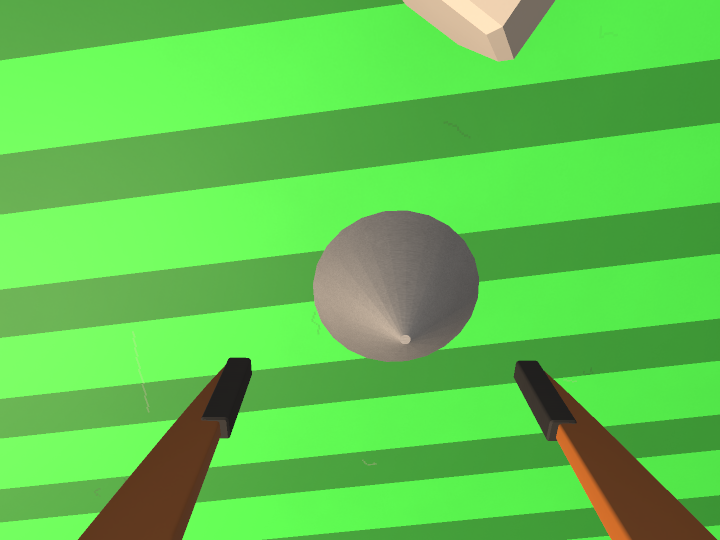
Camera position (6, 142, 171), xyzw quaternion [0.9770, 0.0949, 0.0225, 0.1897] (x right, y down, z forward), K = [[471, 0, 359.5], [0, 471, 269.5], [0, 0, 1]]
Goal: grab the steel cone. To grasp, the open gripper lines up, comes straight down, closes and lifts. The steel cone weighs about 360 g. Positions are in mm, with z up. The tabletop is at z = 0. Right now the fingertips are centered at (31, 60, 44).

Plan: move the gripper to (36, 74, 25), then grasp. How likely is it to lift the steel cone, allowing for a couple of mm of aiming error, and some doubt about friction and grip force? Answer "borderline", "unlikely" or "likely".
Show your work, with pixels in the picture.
Open fingertips: (281, 303) and (523, 306)
Their height above the table: 25 mm
Way in: clear.
The fingers overlap it by 11 mm from their tips.
They meet a corner or a slope.
That's too steep for friction to hold.
Answer: unlikely
